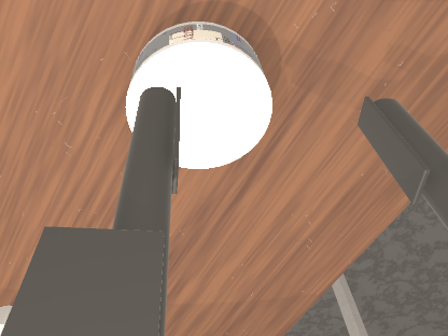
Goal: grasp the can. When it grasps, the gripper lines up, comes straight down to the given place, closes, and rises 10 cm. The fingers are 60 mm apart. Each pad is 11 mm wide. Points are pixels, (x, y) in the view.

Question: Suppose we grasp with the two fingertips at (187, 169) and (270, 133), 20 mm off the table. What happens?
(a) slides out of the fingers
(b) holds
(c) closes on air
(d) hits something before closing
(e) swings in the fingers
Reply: a
